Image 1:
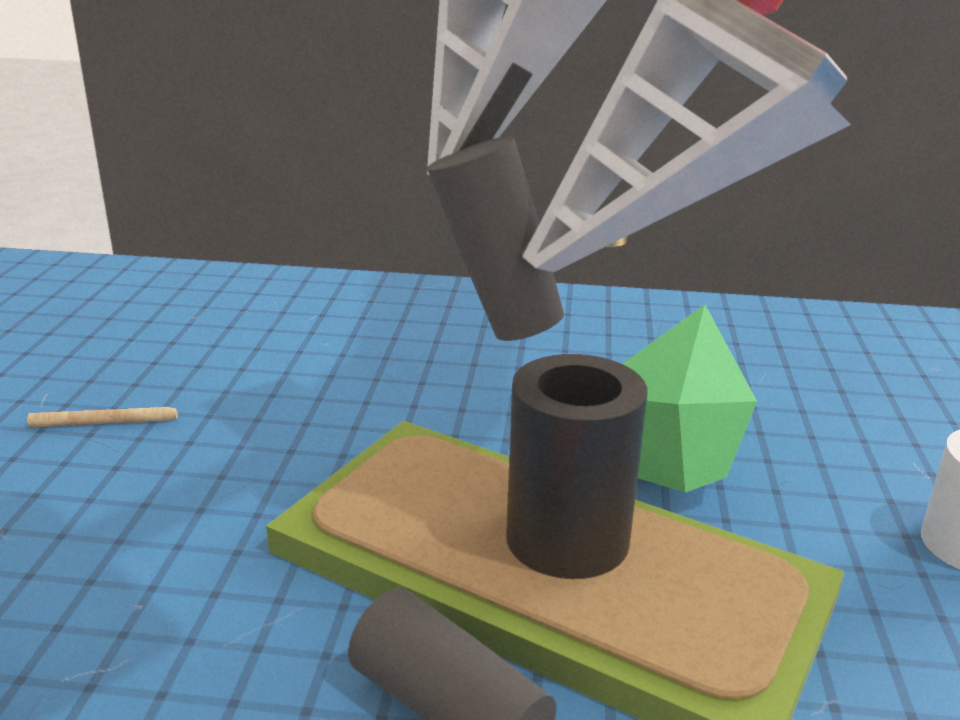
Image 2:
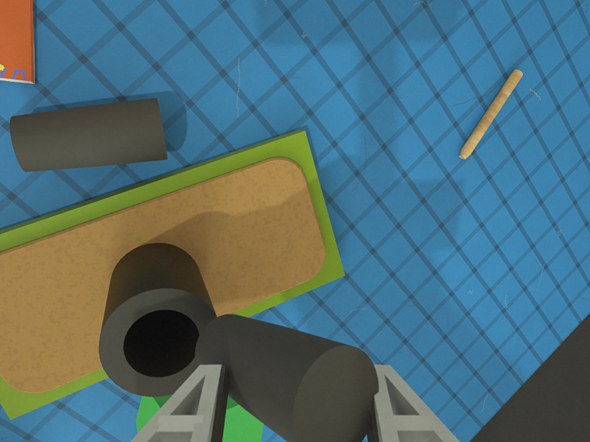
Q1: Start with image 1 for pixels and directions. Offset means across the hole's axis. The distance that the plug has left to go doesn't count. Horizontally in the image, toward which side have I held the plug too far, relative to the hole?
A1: The left.
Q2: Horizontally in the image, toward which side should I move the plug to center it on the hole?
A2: The right.
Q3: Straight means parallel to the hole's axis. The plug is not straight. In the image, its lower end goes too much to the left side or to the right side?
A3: right
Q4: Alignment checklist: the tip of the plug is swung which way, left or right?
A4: right
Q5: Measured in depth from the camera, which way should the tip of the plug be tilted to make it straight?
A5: Away from the camera
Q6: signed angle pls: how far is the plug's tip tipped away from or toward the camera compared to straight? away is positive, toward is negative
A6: -4°
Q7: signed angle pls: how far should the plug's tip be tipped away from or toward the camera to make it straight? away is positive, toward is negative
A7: +4°
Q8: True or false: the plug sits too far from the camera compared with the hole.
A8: True
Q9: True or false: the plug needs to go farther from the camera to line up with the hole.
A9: False
